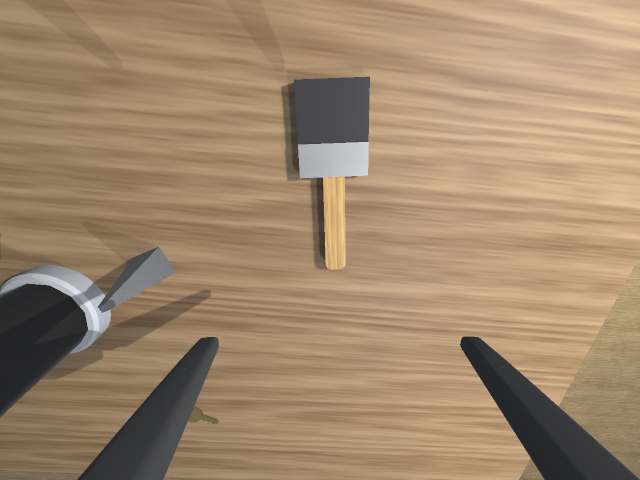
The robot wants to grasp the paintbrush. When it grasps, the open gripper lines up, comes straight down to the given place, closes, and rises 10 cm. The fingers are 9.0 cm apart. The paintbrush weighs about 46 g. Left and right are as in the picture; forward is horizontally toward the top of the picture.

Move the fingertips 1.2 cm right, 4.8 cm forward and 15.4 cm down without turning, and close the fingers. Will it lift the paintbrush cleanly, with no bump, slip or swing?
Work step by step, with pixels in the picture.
Open fingertips: [284, 162] and [395, 163]
Their height above the table: 1.0 cm
Way in: clear.
The fingers overlap it by 0.3 cm from their tips.
Width at the pads: 5.5 cm
Once gripped, the pads press on it head-on.
Weight: about 46 g
Center of mass: [333, 164], 0.1 cm horizontally from the middle of where it's gripped
The pads can hold that.
Answer: Yes

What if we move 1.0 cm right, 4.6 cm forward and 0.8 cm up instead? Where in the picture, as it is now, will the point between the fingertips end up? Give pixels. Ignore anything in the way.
[381, 232]
